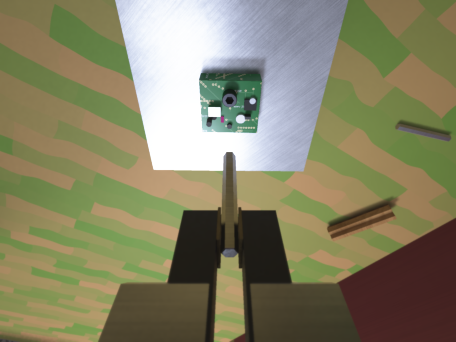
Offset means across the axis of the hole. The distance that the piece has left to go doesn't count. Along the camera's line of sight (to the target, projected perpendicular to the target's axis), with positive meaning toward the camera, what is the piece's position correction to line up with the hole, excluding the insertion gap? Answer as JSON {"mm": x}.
{"mm": -3.5}

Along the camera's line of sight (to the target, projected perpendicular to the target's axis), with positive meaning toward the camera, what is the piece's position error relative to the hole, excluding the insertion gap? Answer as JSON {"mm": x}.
{"mm": 3.5}

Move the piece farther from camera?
Yes
